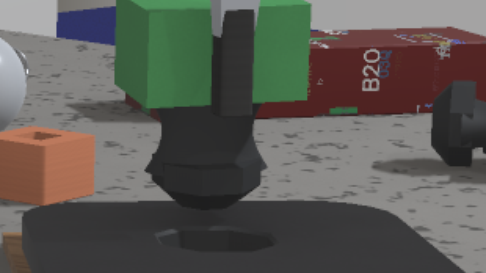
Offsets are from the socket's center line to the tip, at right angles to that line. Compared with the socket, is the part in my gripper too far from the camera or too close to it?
It's too far from the camera.
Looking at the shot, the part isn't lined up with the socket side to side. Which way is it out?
Left
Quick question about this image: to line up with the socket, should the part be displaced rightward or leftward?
It should be displaced rightward.
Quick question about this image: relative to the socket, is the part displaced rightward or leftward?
It's displaced leftward.
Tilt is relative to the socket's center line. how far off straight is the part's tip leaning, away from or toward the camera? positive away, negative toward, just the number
+4°
